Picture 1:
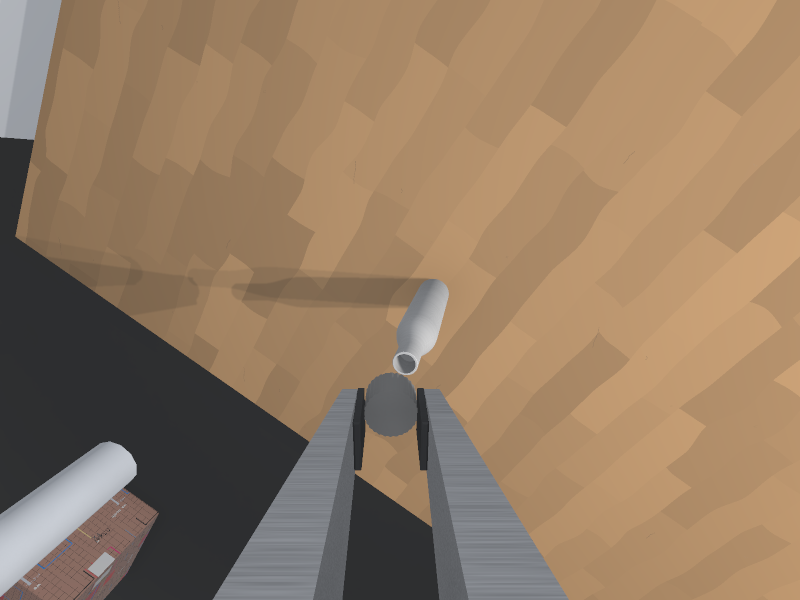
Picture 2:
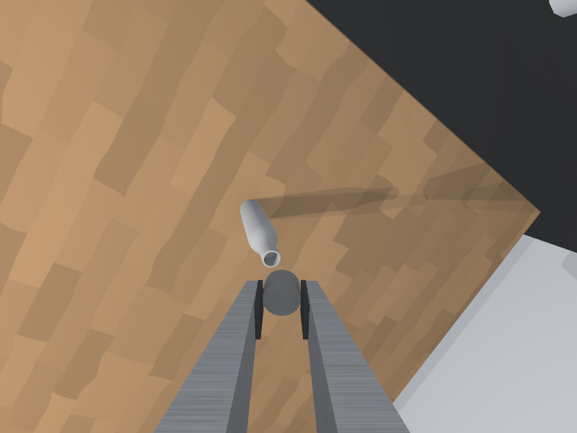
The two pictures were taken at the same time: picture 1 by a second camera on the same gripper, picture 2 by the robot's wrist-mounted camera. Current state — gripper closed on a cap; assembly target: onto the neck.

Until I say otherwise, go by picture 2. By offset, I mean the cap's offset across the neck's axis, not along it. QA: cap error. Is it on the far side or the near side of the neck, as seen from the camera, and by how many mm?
Far side, 1.3 mm
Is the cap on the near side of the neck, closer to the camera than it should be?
No
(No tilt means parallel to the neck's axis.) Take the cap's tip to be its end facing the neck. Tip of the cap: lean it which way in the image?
Left
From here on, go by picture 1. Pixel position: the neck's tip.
[404, 363]
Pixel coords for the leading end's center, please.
[391, 394]
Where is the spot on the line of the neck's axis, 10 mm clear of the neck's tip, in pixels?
[400, 375]
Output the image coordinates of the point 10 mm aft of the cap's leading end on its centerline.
[391, 410]
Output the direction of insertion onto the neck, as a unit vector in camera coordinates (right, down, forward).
[0.22, -0.30, 0.93]
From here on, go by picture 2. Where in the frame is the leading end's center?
[281, 285]
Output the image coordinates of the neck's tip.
[271, 259]
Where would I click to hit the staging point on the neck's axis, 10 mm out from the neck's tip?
[274, 267]
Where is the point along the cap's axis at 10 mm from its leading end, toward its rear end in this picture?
[281, 297]
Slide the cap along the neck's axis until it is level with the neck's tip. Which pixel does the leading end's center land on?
[271, 261]
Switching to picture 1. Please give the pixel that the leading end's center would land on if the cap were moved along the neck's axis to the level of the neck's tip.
[404, 360]
